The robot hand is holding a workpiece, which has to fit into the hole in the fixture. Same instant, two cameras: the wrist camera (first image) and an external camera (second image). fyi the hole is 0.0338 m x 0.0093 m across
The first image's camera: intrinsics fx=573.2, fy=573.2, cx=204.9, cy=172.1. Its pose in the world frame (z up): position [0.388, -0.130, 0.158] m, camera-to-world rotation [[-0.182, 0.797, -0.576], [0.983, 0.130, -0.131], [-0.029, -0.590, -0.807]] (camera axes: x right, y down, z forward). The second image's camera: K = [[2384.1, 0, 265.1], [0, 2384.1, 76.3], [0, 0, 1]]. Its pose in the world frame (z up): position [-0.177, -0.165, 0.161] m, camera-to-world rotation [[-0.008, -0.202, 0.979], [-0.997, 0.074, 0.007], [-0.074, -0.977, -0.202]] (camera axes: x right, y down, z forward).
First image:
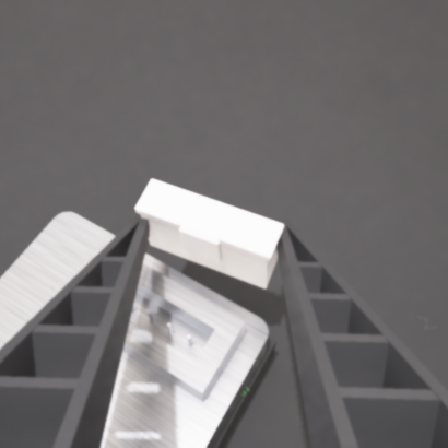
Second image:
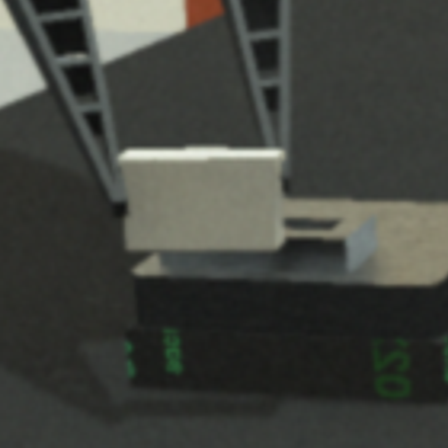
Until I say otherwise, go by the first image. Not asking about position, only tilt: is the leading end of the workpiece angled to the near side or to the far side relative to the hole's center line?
far side
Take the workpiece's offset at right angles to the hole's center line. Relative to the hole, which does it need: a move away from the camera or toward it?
toward
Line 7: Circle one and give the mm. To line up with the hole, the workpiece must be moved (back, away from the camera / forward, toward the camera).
Forward, toward the camera, 12.9 mm
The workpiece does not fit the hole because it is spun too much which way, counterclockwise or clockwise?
counterclockwise
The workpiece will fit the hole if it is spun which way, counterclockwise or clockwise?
clockwise
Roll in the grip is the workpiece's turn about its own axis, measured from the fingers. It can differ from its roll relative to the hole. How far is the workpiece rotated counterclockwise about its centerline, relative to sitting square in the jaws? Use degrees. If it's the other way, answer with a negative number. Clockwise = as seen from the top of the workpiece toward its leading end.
-22.1
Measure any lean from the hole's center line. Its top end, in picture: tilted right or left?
left
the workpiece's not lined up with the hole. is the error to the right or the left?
to the right
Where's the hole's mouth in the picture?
[148, 310]
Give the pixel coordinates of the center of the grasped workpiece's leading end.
[212, 253]
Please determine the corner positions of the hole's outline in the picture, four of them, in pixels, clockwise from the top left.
[106, 264], [215, 328], [195, 361], [84, 292]
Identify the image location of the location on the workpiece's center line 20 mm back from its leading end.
[208, 217]
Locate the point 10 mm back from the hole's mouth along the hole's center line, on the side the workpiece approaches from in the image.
[144, 293]
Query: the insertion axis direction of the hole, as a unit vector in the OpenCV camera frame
[0.03, 0.59, 0.81]
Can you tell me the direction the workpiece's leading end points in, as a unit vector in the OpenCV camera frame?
[0.07, 0.54, 0.84]
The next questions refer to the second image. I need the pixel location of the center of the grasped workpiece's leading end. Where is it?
[205, 246]
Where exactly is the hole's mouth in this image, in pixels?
[266, 222]
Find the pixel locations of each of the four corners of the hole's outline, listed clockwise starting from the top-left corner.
[188, 226], [204, 215], [344, 219], [330, 230]
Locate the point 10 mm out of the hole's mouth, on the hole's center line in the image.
[262, 179]
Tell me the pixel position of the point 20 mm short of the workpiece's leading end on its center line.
[200, 155]
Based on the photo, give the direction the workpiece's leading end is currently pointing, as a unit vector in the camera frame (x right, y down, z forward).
[0.05, 0.99, 0.14]
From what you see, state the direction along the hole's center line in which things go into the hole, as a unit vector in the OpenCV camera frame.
[0.07, 0.98, 0.20]
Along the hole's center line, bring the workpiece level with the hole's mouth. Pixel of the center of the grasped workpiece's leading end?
[205, 249]
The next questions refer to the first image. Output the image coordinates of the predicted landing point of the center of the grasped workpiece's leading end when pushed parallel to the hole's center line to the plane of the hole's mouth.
[212, 254]
